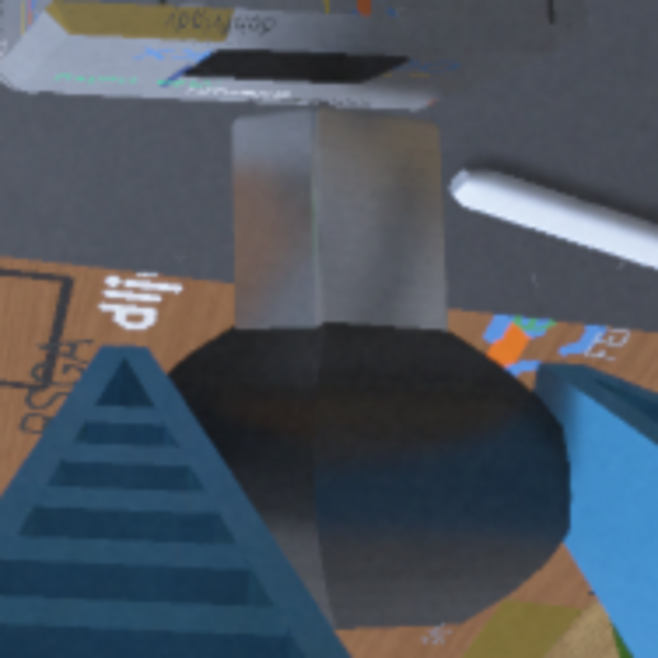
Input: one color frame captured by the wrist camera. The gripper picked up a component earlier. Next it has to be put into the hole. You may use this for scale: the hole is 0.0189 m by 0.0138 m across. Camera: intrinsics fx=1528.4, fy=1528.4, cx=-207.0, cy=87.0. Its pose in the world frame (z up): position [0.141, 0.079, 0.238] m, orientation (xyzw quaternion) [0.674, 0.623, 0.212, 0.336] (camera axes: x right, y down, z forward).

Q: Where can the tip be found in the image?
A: (334, 120)
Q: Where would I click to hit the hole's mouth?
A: (292, 67)
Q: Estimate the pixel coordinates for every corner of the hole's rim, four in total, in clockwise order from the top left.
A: (176, 76), (218, 47), (418, 56), (359, 85)
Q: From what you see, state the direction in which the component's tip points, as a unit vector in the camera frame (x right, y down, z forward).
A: [0.04, -0.98, 0.19]
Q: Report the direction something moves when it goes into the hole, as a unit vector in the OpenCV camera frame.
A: [0.04, -0.98, 0.19]
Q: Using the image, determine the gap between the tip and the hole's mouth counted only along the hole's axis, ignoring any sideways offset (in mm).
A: 5 mm
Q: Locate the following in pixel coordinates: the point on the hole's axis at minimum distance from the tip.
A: (293, 116)
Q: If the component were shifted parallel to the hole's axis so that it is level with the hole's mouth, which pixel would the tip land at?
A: (332, 71)
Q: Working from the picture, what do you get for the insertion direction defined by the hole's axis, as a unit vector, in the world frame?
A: [-0.54, 0.00, -0.84]
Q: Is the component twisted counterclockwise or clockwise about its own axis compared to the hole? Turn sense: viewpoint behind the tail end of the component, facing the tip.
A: Clockwise
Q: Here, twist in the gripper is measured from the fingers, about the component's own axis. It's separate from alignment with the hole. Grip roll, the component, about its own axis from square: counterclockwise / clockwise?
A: Clockwise
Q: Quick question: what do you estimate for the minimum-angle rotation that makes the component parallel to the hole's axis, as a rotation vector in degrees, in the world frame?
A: [0, 0, 0]
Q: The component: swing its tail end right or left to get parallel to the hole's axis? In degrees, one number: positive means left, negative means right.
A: 0
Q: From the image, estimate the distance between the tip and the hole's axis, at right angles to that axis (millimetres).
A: 5 mm
